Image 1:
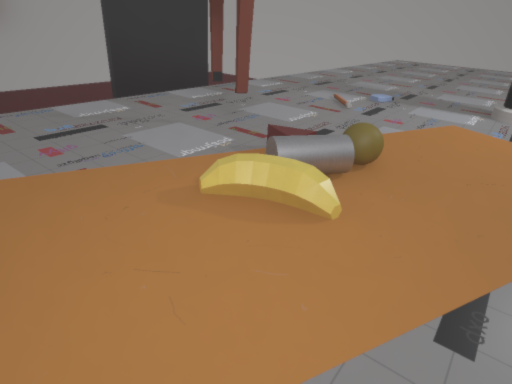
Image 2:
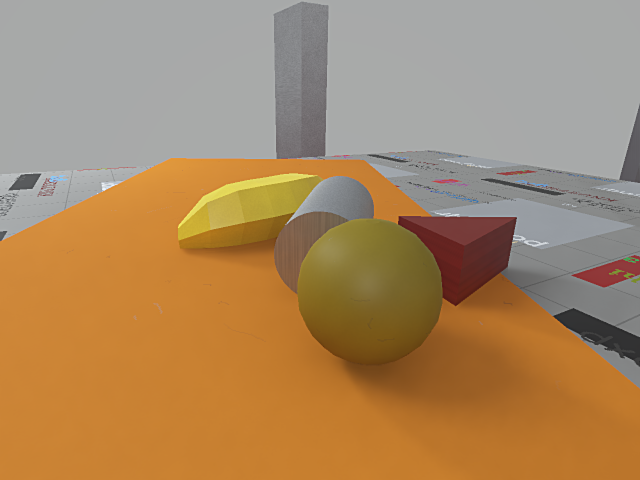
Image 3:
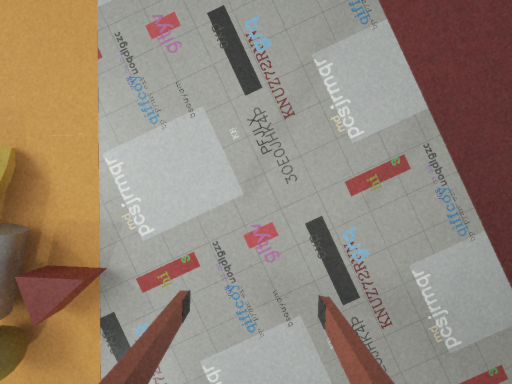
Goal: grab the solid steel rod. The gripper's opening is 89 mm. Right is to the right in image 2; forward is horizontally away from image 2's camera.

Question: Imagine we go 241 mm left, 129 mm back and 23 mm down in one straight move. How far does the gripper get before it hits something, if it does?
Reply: About 160 mm
